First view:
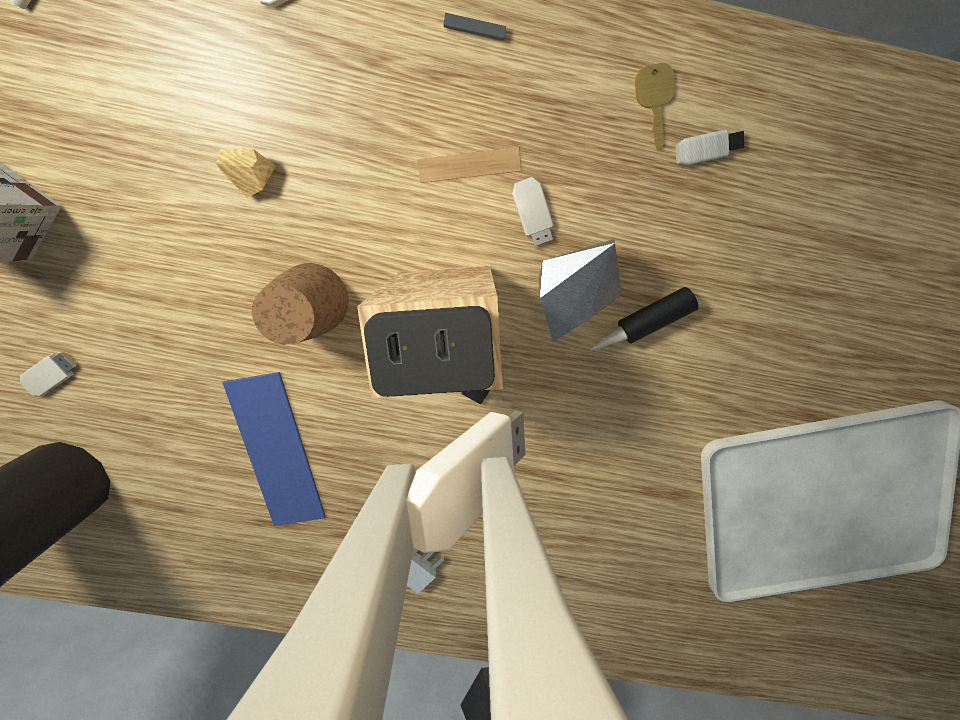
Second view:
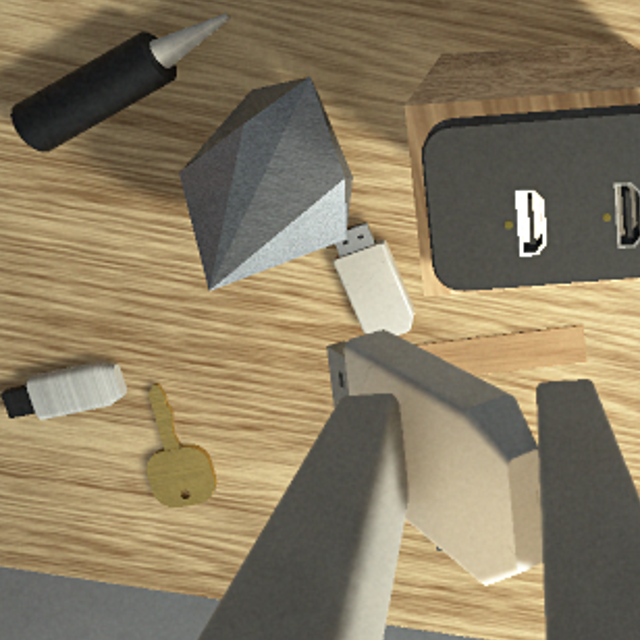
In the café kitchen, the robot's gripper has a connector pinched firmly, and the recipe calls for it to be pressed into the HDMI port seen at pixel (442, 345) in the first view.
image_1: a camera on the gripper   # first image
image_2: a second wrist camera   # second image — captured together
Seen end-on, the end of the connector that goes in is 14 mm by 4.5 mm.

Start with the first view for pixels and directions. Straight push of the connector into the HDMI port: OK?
No. Swing the connector's back end 33.5° right and 6.6° towards the camera, pivoting on its tip. Shift the connector 28.7 mm left. Then guide it straight in.
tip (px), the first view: (518, 431)
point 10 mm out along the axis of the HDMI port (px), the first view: (440, 351)
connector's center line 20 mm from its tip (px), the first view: (481, 466)
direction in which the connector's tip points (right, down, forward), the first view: [0.54, -0.32, 0.78]
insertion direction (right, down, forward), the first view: [-0.01, -0.29, 0.96]
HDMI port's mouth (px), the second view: (531, 222)
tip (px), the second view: (346, 387)
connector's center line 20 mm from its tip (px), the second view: (412, 431)
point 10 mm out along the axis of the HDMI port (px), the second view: (532, 234)
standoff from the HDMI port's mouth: 89.2 mm
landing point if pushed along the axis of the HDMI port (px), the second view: (409, 221)
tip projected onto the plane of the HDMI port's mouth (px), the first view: (502, 346)
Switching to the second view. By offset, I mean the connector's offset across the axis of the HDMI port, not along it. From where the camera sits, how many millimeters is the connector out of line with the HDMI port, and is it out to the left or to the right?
28.4 mm, to the left
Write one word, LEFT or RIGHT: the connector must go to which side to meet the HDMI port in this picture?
RIGHT
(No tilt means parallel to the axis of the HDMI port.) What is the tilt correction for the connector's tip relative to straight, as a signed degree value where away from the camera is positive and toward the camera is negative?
-11.0°
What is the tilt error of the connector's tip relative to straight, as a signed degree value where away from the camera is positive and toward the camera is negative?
+11.0°
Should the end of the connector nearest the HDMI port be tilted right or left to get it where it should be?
right
